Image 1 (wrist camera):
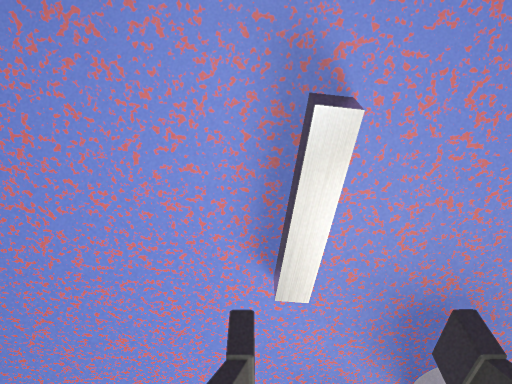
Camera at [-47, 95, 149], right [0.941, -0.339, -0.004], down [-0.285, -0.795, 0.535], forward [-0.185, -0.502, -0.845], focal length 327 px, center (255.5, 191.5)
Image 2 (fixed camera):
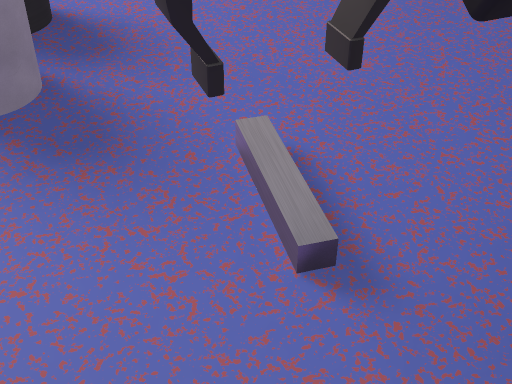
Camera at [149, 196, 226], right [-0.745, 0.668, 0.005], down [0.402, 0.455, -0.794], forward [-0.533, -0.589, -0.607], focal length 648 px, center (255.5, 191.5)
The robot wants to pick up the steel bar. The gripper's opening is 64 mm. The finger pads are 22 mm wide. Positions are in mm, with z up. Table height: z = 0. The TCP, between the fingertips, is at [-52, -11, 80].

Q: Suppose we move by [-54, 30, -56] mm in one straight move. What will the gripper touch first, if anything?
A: Nothing

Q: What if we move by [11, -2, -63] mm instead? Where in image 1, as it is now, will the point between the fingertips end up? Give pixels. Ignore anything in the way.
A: [340, 217]

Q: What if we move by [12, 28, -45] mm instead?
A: [337, 189]
